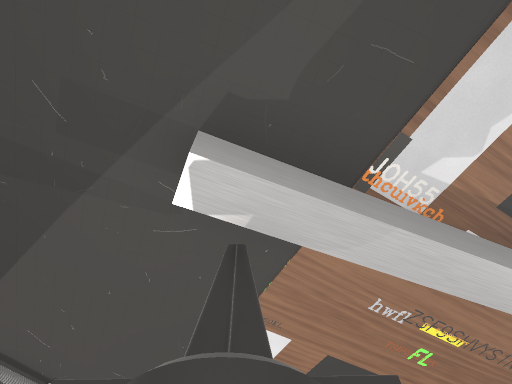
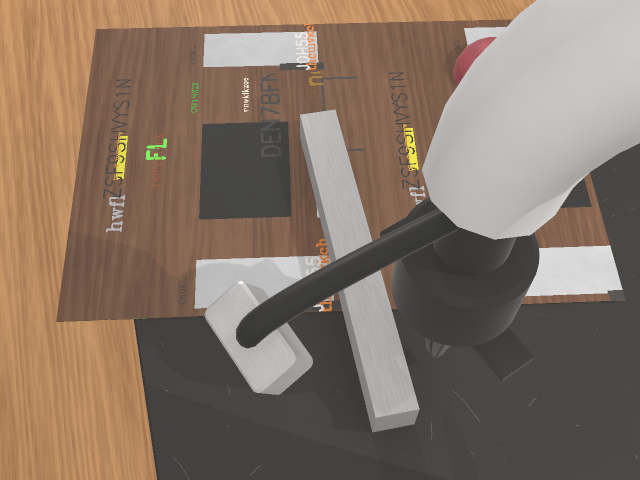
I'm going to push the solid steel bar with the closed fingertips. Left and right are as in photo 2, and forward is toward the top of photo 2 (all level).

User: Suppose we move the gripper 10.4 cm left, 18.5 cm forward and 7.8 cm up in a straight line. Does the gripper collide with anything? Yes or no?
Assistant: No
